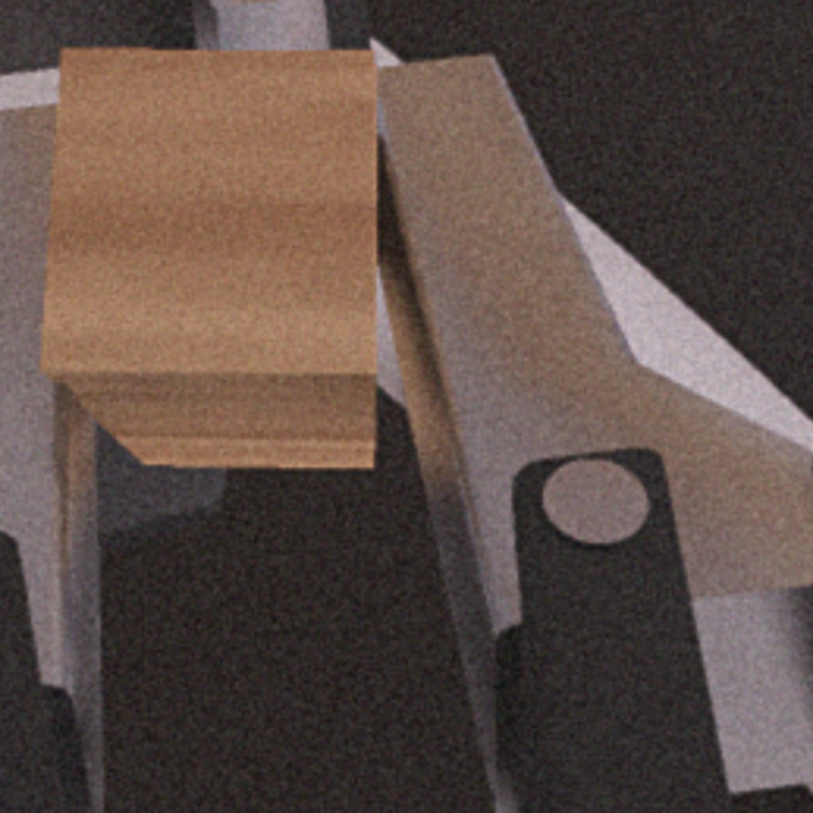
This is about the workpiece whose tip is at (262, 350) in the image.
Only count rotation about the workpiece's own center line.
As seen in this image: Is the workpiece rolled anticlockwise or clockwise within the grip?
Clockwise
